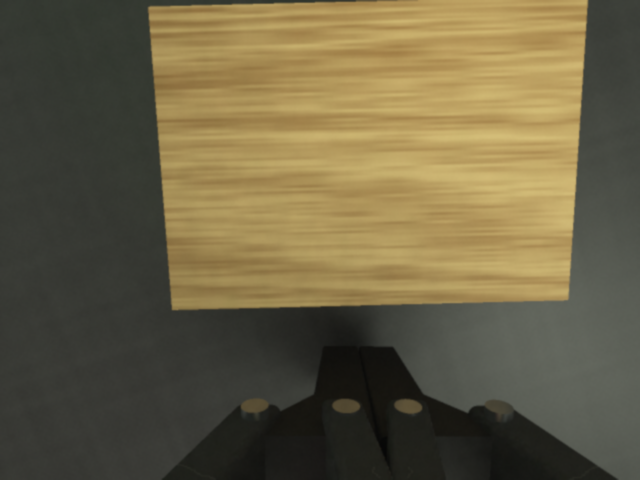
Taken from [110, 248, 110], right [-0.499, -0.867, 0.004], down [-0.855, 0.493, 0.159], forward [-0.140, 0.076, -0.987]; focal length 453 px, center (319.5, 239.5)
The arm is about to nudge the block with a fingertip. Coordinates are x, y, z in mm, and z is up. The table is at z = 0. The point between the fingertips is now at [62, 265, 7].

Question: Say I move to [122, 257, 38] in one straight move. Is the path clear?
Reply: No.

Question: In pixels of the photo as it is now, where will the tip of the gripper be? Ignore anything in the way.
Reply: [231, 123]

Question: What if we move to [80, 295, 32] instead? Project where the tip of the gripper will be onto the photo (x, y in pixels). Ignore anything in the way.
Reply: [184, 433]
